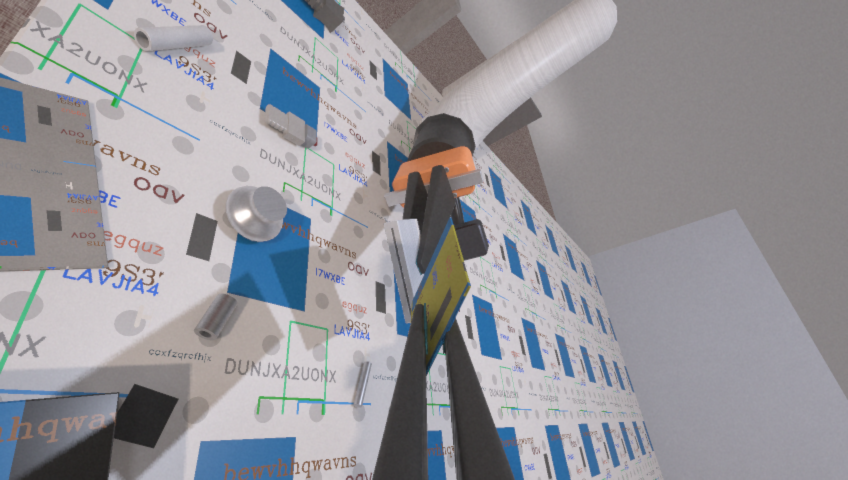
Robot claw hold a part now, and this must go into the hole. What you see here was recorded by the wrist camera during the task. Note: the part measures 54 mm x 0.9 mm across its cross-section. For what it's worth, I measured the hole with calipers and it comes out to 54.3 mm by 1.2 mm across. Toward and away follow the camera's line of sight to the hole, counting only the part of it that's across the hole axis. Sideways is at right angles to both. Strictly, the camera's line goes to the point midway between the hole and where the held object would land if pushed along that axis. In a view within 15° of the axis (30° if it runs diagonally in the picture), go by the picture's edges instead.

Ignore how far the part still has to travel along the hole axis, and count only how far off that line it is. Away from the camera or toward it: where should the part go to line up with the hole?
Away from it
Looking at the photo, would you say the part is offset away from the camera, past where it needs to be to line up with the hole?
No
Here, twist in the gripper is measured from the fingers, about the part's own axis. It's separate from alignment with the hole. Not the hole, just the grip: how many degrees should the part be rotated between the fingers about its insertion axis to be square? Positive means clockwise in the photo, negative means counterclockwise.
-26°
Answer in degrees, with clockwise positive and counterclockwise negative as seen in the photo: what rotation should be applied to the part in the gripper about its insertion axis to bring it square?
-26°
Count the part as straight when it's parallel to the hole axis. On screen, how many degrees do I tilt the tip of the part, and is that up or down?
19°, down
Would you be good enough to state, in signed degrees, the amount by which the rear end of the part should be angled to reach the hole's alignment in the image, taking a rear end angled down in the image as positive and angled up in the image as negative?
-19°
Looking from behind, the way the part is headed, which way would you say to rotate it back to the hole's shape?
Counterclockwise.
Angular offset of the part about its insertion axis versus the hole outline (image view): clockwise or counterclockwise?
clockwise
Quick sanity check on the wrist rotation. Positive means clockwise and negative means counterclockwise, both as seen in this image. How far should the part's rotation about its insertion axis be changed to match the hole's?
-37°
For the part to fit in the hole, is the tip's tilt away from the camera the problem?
Yes
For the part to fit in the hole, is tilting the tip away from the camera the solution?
No
